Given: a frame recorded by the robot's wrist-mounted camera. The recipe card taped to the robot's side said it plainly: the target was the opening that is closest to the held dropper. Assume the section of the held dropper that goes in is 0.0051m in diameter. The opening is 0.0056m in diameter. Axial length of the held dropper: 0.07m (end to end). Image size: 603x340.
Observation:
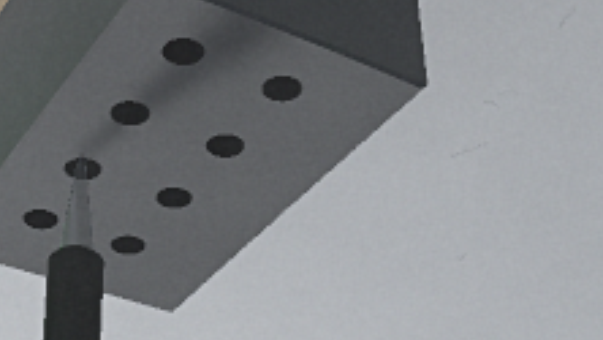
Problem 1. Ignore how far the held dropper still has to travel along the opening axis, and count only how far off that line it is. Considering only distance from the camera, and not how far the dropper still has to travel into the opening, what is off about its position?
It is too close to the camera
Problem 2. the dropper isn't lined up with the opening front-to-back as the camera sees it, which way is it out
forward, toward the camera
